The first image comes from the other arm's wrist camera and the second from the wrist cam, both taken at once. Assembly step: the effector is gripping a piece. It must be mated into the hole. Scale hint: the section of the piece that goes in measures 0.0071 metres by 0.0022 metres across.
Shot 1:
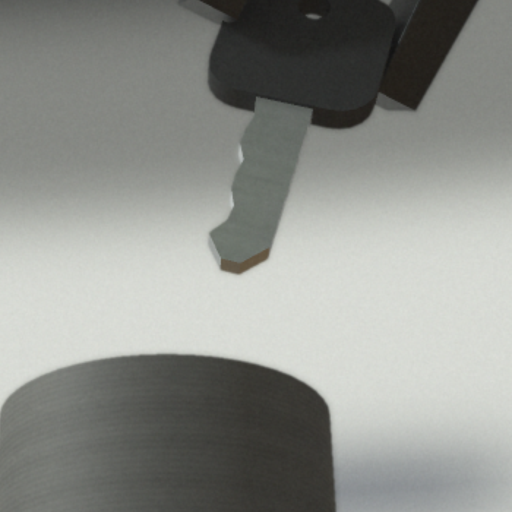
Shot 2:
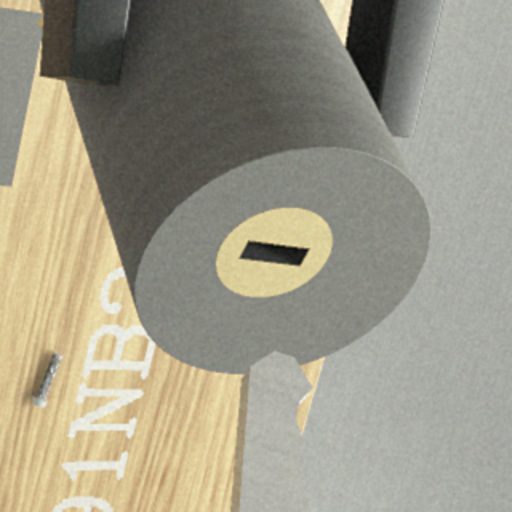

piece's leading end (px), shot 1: [230, 266]
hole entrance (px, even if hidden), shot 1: [186, 414]
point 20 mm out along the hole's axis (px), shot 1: [184, 242]
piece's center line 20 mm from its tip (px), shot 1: [274, 133]
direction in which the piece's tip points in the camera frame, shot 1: [-0.29, 0.78, -0.55]
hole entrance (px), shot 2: [274, 253]
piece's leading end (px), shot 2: [279, 360]
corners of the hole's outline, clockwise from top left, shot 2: [248, 239], [310, 248], [300, 266], [238, 258]
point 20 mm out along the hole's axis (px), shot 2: [330, 388]
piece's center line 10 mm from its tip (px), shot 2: [275, 440]
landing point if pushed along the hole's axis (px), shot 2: [235, 246]
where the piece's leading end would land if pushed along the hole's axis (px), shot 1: [234, 413]
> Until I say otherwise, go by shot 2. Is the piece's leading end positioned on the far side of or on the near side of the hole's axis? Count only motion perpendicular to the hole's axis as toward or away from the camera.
near side
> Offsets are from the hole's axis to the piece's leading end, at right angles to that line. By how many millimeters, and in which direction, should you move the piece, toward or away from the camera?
3.2 mm away from the camera
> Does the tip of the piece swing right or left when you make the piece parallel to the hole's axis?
left
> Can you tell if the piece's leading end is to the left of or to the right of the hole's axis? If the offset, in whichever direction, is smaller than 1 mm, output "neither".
left
